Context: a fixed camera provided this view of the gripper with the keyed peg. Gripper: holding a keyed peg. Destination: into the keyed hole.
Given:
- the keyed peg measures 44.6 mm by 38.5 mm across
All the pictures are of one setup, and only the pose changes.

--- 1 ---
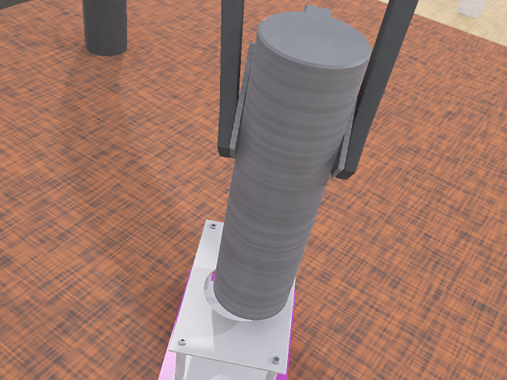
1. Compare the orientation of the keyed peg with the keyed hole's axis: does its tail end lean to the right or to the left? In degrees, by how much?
right, 1.5°

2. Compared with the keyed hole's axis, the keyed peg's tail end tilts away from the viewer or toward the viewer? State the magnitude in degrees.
toward, 1.4°

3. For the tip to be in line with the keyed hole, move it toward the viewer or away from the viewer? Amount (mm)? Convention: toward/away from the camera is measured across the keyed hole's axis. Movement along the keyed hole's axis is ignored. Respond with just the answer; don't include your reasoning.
away, 8 mm
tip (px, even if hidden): (250, 289)
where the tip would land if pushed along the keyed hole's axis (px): (247, 303)
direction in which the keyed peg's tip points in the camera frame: [-0.13, 0.69, 0.71]

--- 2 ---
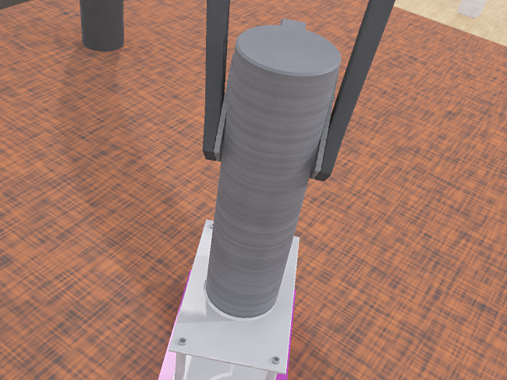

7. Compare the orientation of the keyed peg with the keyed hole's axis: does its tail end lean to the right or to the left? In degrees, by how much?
right, 0.1°

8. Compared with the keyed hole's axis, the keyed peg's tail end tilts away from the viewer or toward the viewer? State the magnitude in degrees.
0.0°

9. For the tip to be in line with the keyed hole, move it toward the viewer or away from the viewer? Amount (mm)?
0 mm
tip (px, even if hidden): (241, 289)
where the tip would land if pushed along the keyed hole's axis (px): (241, 290)
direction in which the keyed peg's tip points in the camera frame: [-0.11, 0.71, 0.69]

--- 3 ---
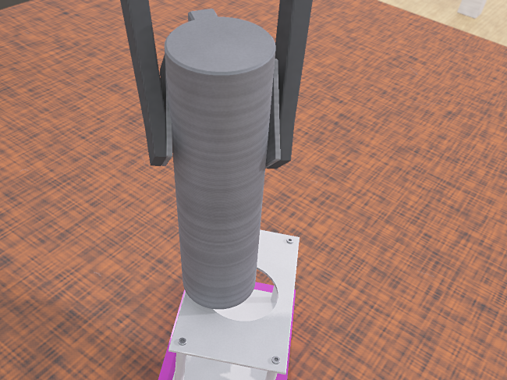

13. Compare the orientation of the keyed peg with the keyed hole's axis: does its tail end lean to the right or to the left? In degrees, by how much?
left, 4.7°

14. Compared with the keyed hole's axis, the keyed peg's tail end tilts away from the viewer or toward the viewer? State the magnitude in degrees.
toward, 4.7°

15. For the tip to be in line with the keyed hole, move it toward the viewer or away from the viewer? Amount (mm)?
toward, 2 mm
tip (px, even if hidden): (219, 279)
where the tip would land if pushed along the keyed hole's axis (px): (218, 284)
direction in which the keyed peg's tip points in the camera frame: [-0.02, 0.67, 0.75]

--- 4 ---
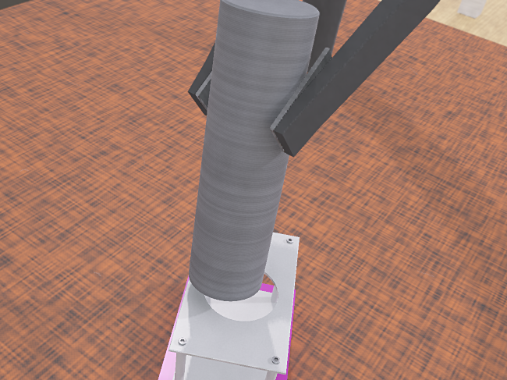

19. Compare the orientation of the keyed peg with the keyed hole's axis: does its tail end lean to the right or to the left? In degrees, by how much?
right, 0.1°

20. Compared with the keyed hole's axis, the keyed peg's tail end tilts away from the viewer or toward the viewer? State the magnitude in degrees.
away, 10.2°
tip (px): (225, 277)
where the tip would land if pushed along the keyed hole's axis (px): (223, 288)
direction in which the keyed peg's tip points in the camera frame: [-0.14, 0.82, 0.55]

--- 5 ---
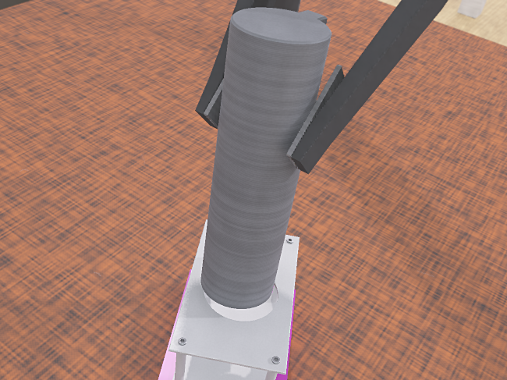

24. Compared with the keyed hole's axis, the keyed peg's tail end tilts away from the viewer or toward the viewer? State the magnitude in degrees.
away, 5.7°

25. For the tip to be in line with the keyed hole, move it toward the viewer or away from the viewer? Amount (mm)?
toward, 1 mm
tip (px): (236, 283)
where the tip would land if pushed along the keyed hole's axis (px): (236, 287)
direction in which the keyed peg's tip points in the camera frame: [-0.12, 0.78, 0.62]

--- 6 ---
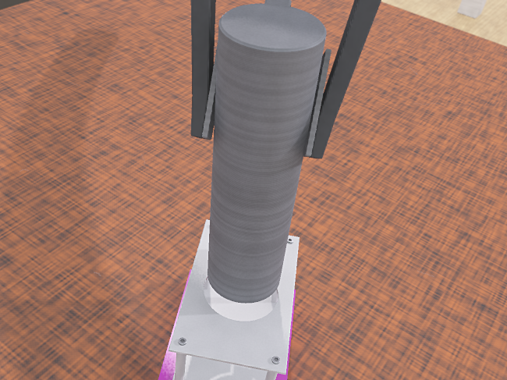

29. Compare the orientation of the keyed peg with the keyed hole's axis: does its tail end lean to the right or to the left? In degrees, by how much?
left, 2.8°

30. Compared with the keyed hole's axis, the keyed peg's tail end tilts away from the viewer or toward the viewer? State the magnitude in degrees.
toward, 0.9°

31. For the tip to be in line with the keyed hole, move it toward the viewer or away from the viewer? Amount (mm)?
toward, 5 mm
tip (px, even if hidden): (243, 275)
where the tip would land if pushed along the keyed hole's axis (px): (242, 284)
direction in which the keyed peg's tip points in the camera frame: [-0.06, 0.71, 0.70]

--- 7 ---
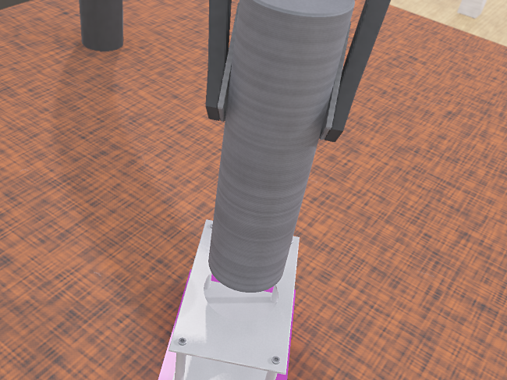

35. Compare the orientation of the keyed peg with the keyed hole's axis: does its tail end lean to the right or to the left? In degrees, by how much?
0.0°

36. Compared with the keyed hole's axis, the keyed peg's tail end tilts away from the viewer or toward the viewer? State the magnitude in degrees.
0.0°

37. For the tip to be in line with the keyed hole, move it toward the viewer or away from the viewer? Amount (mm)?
0 mm
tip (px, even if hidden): (246, 264)
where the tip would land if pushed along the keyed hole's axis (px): (241, 290)
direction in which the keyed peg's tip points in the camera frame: [-0.11, 0.71, 0.69]

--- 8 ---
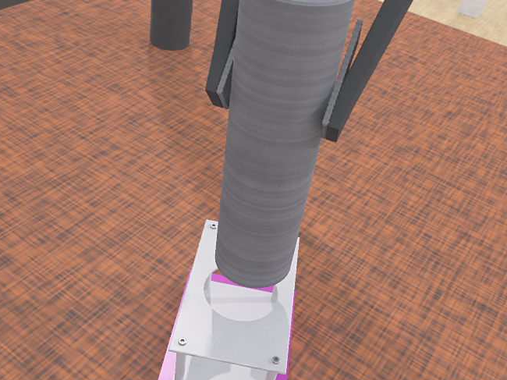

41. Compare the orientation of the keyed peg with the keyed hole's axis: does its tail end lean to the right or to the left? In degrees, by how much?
left, 1.4°

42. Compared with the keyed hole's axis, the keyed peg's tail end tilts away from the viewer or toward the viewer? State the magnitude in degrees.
toward, 0.3°

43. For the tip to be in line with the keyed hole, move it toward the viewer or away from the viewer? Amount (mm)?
toward, 1 mm
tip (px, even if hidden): (252, 259)
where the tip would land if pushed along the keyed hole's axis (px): (246, 290)
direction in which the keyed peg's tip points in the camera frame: [-0.09, 0.71, 0.70]
